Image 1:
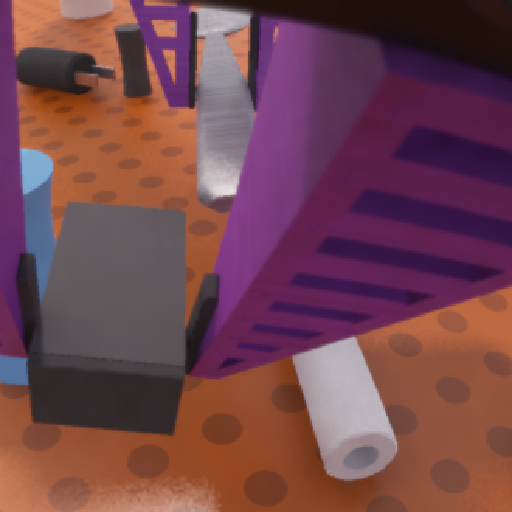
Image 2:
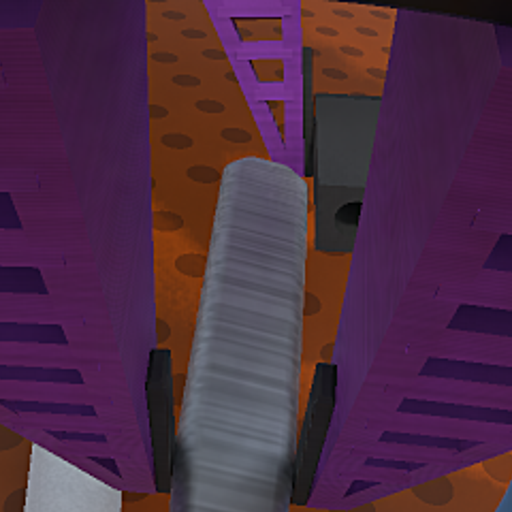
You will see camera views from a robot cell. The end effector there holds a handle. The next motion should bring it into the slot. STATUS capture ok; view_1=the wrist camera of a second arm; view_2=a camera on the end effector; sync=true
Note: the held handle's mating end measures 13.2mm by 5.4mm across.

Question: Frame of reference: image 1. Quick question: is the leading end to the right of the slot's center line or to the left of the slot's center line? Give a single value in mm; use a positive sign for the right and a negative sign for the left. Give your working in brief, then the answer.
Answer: Leading end at (235, 202), slot at (125, 234)
Gap along the axis ≈ 0.3 mm
Pushed straight in, it lands at (235, 203)
Its miss has a component of 110.1 px to the right
Scale that way ≈ 5.82 px/mm
Offset = 110.1 / 5.82 = 18.9 mm
=> 18.9

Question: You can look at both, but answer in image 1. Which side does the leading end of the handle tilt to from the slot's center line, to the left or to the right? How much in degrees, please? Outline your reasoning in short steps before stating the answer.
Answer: Leading end at (235, 202)
50 mm back along its center line: (223, 102)
If it were straight, that would be at (220, 89)
The difference has a component of 3.5 px to the right
At about 4.28 px/mm, that's 3.5 / 4.28 = 0.8 mm
Its tail end leans asin(0.8 / 50) = 1° that way, so its leading end points to the left
=> Left, 1°

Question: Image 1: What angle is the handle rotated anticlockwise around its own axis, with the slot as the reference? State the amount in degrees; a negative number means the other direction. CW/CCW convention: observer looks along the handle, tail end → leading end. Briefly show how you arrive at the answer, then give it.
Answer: Across its leading end, its midline runs from (212, 205) to (258, 200)
Matched to the slot, that would run from (212, 200) to (258, 205)
So it's rolled about 15° clockwise
=> -15

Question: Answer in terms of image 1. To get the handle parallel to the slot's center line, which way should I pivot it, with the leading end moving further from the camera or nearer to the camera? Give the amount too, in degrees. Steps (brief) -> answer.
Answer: Leading end at (235, 202)
50 mm back along its center line: (223, 102)
If it were straight, that would be at (220, 89)
The difference has a component of 12.7 px further from the camera
At about 3.83 px/mm, that's 12.7 / 3.83 = 3.3 mm
Its tail end leans asin(3.3 / 50) = 4° that way, so its leading end points nearer to the camera
=> Further, 4°

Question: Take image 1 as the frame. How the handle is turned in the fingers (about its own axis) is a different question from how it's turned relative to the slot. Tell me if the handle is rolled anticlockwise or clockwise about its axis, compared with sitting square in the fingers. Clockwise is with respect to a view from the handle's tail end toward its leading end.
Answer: Clockwise

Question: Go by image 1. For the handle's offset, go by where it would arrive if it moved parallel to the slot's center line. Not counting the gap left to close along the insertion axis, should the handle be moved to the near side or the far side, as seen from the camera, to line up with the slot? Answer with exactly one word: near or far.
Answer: far

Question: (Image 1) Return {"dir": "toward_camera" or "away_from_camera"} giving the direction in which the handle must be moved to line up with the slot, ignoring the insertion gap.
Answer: {"dir": "away_from_camera"}

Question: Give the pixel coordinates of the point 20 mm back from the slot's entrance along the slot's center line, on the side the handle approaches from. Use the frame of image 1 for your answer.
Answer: (132, 177)

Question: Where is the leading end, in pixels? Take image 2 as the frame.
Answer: (266, 169)

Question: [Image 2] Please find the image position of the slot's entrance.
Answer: (380, 222)

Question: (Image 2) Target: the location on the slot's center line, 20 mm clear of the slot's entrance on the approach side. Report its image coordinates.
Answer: (389, 293)

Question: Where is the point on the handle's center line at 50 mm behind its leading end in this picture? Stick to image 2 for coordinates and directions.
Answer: (241, 399)

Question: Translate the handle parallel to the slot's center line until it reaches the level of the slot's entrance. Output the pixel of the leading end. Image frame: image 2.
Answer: (266, 168)

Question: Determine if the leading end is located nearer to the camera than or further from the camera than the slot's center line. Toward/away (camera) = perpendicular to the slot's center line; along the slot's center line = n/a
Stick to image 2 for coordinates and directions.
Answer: Nearer
